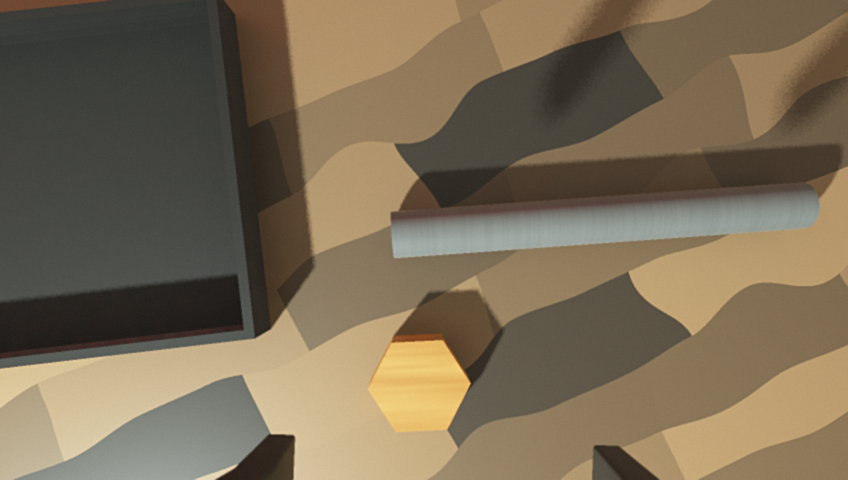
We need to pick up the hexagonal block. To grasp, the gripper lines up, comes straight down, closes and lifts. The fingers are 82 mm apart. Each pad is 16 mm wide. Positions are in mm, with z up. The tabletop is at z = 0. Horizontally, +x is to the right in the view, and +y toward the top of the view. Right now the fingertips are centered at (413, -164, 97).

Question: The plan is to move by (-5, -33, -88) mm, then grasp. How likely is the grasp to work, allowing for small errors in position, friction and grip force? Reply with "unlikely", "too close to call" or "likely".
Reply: unlikely
